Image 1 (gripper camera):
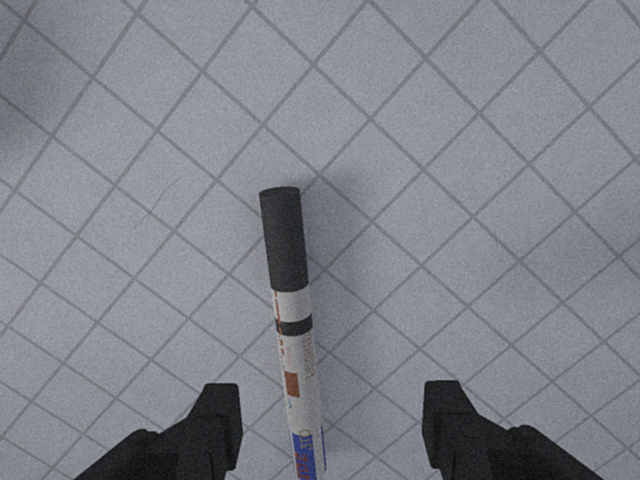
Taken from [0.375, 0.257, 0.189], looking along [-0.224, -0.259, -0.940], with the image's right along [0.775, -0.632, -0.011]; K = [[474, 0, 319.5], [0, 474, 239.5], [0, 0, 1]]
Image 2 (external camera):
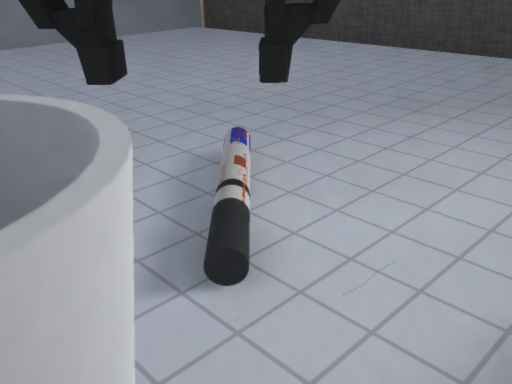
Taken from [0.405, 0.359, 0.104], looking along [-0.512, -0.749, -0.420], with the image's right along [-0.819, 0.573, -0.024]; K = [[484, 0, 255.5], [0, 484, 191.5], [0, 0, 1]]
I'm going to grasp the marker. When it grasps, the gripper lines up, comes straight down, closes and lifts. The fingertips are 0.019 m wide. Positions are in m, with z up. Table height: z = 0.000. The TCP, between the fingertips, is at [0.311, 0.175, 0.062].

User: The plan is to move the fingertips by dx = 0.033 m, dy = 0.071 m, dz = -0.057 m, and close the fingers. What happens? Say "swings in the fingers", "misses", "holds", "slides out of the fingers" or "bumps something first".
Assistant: misses

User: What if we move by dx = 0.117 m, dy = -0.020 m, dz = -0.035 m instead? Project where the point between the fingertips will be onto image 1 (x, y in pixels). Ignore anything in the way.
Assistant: [626, 205]

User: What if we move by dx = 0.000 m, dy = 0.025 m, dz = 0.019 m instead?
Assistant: [275, 398]
